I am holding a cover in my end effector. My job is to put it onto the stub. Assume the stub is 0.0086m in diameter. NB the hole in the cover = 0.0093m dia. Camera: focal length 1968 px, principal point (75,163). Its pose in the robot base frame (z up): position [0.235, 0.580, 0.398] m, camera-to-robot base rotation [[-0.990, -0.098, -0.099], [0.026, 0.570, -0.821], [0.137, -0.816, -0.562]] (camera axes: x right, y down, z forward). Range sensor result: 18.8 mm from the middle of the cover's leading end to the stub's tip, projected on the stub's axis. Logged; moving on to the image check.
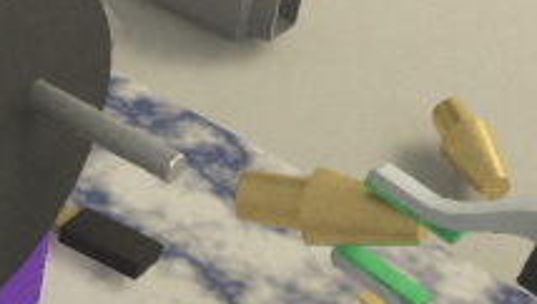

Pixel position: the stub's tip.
(176,169)
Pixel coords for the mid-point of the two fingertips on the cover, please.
(354,210)
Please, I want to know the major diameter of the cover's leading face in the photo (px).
53 px
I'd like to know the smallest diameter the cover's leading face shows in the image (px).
18 px
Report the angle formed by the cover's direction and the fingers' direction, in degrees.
25°
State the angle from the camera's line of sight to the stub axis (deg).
67°
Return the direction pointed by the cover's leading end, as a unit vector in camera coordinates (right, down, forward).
[-0.90, -0.15, 0.42]
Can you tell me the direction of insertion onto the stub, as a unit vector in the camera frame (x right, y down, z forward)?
[-0.79, -0.43, 0.43]
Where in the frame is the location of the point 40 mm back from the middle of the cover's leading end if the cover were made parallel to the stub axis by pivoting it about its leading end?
(374,263)
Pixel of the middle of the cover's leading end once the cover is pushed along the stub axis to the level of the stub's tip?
(185,163)
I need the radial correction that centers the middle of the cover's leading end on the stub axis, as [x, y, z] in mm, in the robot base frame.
[2.7, 3.4, 0.2]
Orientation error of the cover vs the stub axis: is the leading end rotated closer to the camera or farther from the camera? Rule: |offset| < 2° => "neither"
neither
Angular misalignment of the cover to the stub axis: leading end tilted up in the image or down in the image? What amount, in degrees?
Down, 17°
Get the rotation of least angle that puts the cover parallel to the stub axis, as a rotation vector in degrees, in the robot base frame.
[-9, -11, -11]
